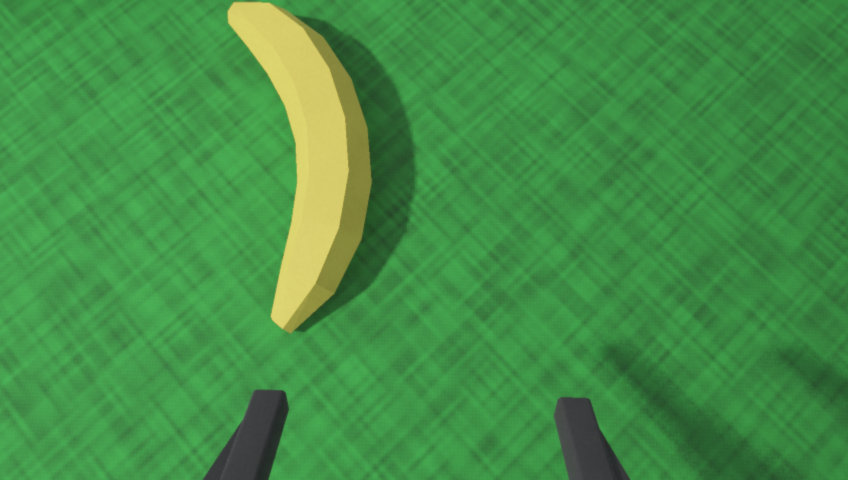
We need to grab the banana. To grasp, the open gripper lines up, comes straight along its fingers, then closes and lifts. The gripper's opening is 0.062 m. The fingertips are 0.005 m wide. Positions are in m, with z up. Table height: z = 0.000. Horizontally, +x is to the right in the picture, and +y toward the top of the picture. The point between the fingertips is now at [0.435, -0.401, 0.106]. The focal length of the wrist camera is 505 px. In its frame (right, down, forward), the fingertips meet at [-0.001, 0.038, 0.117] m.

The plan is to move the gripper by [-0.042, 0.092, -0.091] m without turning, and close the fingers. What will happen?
It's held firmly, and lifts cleanly.
